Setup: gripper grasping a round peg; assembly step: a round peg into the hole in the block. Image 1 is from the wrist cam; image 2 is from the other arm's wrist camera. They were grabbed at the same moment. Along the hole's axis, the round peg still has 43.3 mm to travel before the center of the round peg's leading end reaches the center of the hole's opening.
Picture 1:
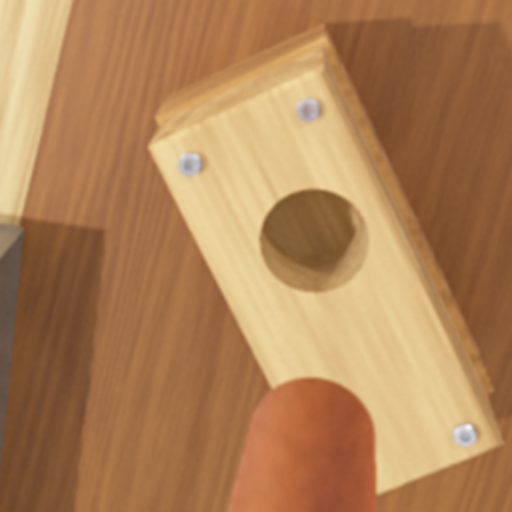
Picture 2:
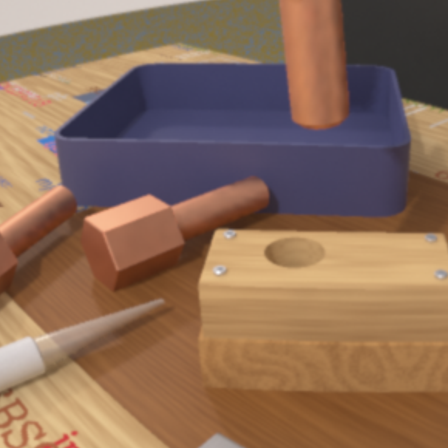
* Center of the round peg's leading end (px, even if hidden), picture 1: [313, 430]
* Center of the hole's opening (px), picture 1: [314, 241]
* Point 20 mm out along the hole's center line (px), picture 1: [315, 290]
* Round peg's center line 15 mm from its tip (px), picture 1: [305, 496]
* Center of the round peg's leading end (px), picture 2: [321, 121]
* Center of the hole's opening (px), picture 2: [294, 252]
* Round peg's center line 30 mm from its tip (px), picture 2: [311, 12]
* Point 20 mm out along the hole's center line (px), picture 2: [294, 192]
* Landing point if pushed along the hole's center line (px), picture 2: [319, 259]
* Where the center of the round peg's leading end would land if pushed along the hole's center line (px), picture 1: [311, 288]
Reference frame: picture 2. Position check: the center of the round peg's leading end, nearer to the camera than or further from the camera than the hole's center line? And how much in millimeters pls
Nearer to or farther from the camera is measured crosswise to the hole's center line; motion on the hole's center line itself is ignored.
Nearer, 4 mm
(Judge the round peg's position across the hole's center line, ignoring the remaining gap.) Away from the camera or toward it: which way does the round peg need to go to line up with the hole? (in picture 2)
away
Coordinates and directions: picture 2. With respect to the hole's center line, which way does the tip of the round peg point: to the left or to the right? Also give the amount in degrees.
Right, 5.8°
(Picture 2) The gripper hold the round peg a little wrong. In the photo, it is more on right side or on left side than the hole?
Right side
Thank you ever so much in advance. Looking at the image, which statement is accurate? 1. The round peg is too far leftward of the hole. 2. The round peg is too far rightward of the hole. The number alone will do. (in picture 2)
2
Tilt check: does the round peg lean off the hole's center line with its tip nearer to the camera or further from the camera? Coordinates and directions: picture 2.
Further
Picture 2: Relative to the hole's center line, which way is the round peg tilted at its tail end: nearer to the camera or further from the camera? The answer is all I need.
Nearer
